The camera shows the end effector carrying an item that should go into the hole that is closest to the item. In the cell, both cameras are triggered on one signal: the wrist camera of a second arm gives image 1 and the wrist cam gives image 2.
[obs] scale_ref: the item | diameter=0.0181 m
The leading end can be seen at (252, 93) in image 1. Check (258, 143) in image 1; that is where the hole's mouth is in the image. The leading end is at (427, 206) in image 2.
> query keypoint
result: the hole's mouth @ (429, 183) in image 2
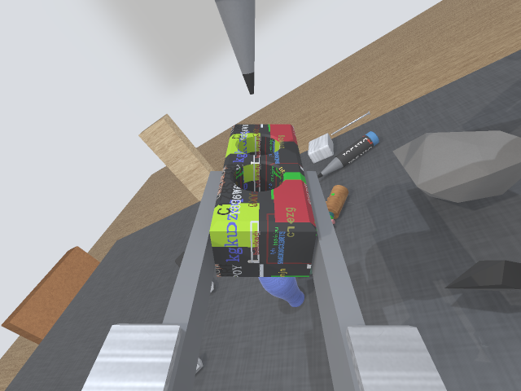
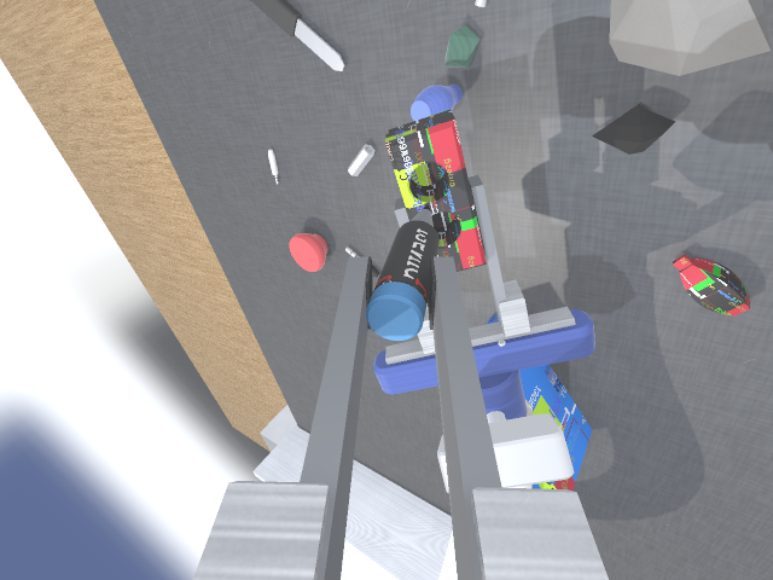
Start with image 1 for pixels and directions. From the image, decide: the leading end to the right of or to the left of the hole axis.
left

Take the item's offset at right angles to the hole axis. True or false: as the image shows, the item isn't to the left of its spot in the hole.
False

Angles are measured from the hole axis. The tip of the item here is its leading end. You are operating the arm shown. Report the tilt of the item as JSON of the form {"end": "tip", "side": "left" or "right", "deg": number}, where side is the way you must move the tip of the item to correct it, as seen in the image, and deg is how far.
{"end": "tip", "side": "left", "deg": 9.1}

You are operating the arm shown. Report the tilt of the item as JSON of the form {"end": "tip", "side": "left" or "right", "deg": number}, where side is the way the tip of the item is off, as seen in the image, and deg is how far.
{"end": "tip", "side": "right", "deg": 9.1}

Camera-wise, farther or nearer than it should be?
Nearer

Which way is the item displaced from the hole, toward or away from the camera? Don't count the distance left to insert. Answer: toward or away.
toward

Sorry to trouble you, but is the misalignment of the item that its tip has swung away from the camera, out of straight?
No

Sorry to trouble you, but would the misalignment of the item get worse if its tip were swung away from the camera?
No
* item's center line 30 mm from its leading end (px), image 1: (238, 14)
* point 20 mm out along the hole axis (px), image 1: (258, 104)
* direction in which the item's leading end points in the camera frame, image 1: [0.17, 0.81, 0.56]
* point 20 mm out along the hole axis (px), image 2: (431, 198)
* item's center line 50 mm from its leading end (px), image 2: (412, 257)
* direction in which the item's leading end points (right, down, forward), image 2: [0.20, -0.56, 0.81]
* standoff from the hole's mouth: 0.025 m
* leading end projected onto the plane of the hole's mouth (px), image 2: (425, 188)
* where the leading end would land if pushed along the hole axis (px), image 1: (253, 145)

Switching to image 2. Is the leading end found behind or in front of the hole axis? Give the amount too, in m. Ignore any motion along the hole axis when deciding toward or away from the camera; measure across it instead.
behind, 0.002 m

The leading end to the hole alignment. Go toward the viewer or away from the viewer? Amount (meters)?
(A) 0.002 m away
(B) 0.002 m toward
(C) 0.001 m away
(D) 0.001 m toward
B
